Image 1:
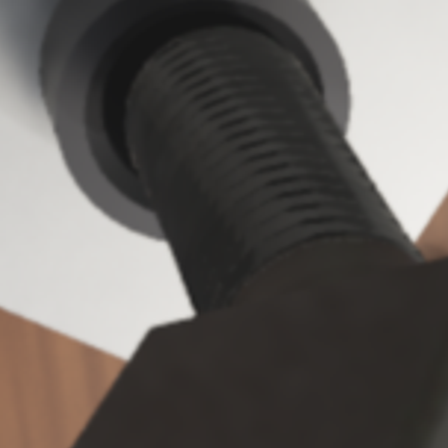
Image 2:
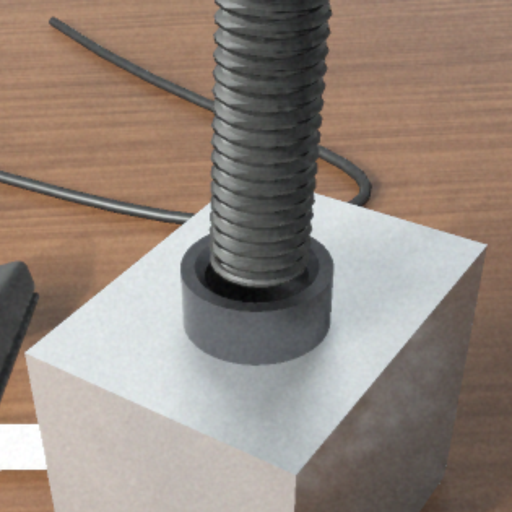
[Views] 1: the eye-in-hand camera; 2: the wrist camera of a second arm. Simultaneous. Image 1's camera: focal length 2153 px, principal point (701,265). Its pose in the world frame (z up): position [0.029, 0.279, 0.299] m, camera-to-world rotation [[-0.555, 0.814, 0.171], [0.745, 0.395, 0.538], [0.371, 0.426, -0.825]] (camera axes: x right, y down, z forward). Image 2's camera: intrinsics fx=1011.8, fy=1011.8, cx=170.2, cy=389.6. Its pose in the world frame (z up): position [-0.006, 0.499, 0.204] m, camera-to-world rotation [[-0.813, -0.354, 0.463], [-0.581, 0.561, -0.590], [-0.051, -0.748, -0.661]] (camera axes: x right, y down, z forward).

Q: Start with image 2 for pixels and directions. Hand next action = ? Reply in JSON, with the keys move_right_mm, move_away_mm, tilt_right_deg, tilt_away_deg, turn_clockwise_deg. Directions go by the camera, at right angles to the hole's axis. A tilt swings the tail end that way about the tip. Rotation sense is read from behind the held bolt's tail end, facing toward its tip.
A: {"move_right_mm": -0.4, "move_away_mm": 1.0, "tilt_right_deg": -2, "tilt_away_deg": -1, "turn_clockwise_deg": 0}
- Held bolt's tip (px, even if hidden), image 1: (219,114)
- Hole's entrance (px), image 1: (207,112)
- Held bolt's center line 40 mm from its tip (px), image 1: (295,264)
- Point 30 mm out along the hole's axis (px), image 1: (265,230)
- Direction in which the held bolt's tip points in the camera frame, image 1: [-0.36, -0.39, 0.85]
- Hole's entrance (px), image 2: (256,265)
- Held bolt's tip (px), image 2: (258,261)
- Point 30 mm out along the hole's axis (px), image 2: (257,127)
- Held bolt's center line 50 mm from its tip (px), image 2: (272,7)
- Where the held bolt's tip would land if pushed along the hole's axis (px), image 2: (258,268)
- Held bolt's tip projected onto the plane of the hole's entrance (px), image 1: (216,108)
